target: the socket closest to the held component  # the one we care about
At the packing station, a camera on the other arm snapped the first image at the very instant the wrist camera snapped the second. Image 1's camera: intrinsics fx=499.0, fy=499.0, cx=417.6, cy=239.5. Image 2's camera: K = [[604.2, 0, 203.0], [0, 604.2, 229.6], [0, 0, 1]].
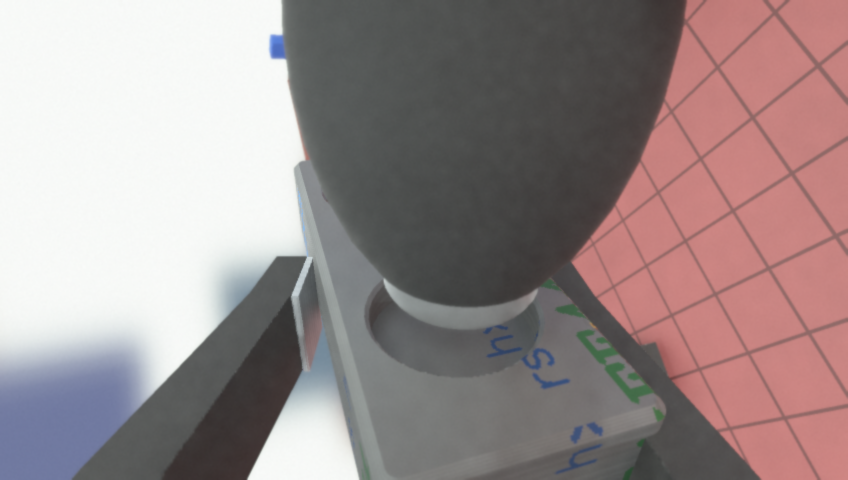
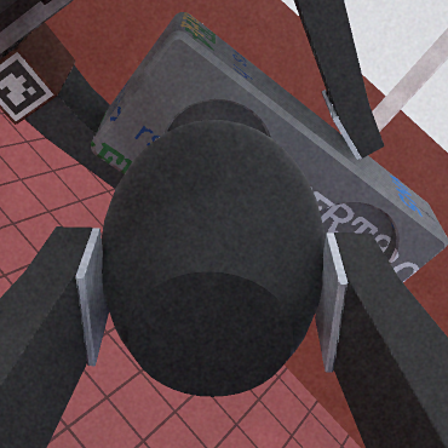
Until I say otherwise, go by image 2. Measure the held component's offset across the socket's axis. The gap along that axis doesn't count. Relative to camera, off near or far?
Far
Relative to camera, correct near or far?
Near
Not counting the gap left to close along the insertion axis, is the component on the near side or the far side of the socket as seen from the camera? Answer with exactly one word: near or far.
far
